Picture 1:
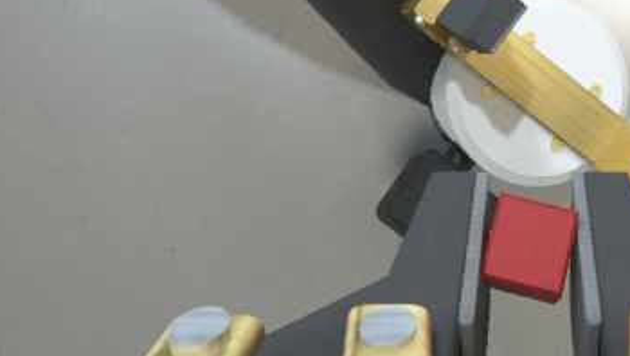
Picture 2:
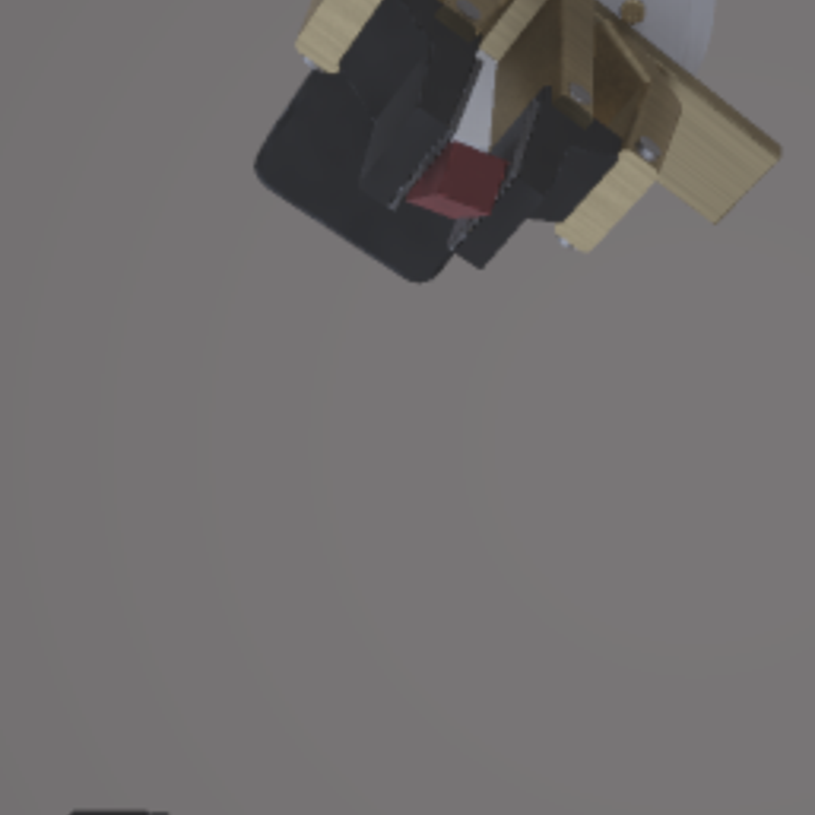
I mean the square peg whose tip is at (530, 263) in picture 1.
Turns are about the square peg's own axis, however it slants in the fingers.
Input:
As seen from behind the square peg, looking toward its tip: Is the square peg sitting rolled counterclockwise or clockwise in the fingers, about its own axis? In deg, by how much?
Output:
14° clockwise
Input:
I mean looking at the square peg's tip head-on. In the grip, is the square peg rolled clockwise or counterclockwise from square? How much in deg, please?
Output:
14° counterclockwise
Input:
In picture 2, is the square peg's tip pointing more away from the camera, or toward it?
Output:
toward
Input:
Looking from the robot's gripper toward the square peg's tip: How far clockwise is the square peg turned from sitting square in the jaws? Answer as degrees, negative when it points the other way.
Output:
14
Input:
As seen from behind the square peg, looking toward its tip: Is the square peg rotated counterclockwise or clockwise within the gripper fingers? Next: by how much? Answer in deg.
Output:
14° clockwise
